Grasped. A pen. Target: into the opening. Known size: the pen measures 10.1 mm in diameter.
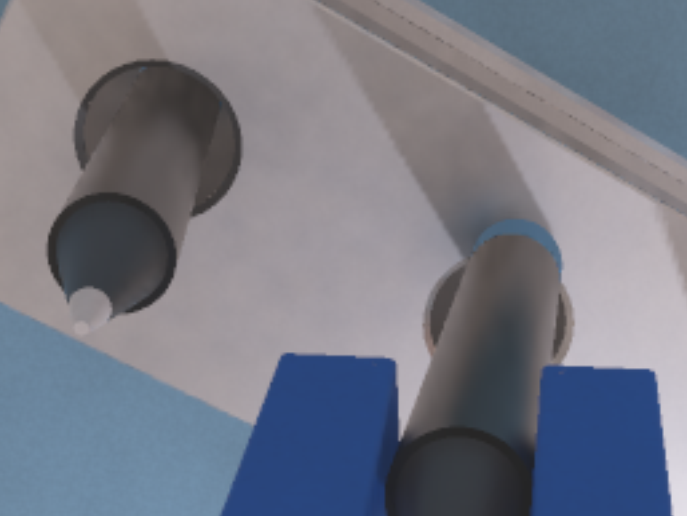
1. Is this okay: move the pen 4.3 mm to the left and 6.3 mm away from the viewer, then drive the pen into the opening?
Not yet. Swing the pen's tail end 7° to the right and 6° away from the viewer, pivoting on its leading end. Then make that move, and slide it straight in.

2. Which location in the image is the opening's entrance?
(499, 324)

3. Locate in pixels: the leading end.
(517, 262)

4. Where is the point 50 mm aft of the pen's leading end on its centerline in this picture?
(490, 372)

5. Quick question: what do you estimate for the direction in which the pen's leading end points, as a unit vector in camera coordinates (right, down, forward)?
[-0.04, -0.32, 0.95]

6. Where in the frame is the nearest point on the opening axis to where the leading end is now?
(499, 326)

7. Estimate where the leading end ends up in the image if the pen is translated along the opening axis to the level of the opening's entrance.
(516, 260)
